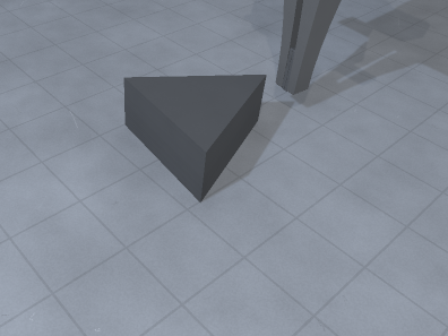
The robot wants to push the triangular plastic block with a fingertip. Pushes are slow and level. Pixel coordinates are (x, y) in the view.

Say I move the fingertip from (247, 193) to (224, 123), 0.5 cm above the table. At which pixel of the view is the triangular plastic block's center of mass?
(196, 122)

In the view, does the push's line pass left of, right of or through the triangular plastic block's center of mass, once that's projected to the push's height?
Right of it

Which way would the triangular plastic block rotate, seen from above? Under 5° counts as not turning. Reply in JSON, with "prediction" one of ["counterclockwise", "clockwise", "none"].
{"prediction": "counterclockwise"}
